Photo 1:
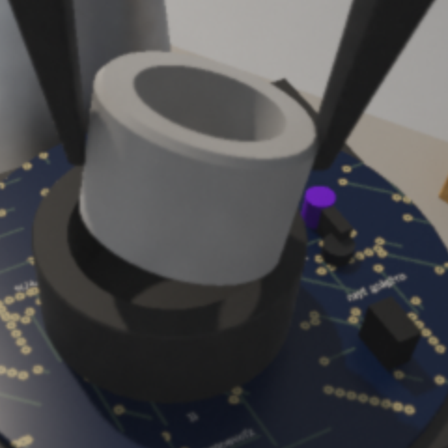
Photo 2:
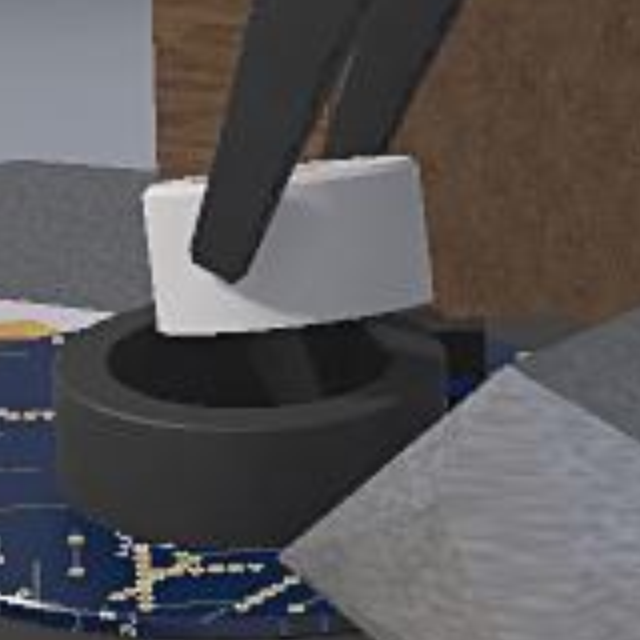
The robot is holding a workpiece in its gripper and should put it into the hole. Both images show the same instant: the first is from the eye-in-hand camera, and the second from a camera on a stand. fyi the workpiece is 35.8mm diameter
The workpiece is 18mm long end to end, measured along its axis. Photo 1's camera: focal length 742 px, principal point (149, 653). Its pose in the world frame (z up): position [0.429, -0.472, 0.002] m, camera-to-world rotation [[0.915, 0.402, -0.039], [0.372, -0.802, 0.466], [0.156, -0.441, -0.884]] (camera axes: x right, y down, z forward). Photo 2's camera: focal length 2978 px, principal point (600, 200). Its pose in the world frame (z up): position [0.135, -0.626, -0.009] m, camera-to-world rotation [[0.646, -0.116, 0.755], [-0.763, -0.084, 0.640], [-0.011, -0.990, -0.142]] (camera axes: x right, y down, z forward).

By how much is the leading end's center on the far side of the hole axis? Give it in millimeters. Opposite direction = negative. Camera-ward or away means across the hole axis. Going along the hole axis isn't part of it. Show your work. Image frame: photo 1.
Photo 1: leading end at (182, 224), hole at (169, 231)
Photo 2: leading end at (296, 312), hole at (251, 355)
Let g be the gap along the axis, d the offset away from photo 1's camera, and s the offset to the right in photo 1
s ≈ 2.2 mm
In photo 1 it looks 1.3 mm out along the axis: 0.79 g + 0.62 d - 0.01 s = 1.3
In photo 2 it looks 6.0 mm across the axis (right is positive): -0.89 d + 0.46 s = 6.0
Solving: g = 6.1 mm, d = -5.6 mm
=> -5.6
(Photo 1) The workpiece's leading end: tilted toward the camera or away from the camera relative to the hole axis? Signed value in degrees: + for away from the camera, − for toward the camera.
-12
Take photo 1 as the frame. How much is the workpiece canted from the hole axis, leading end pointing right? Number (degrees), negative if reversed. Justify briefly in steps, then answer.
Leading end at (182, 224)
10 mm back along its center line: (197, 161)
If it were straight, that would be at (185, 167)
The difference has a component of 10.9 px right
At about 6.18 px/mm, that's 10.9 / 6.18 = 1.8 mm
Its back end leans asin(1.8 / 10) = 10° that way, so its leading end points left
=> -10
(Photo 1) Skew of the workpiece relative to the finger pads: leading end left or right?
Left
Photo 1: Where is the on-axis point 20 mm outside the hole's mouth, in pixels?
(174, 118)
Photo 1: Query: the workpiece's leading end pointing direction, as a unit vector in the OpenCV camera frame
[-0.20, 0.54, 0.82]
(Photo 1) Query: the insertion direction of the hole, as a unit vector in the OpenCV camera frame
[-0.01, 0.38, 0.93]
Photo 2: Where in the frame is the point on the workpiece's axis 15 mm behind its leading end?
(283, 198)
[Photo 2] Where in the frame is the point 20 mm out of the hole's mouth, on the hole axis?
(248, 209)
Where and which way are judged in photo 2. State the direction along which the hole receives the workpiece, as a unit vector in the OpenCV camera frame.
[-0.02, 0.95, 0.30]
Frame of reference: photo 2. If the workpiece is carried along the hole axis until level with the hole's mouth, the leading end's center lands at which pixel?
(297, 356)
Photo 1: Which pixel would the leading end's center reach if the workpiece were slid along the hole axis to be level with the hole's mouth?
(180, 254)
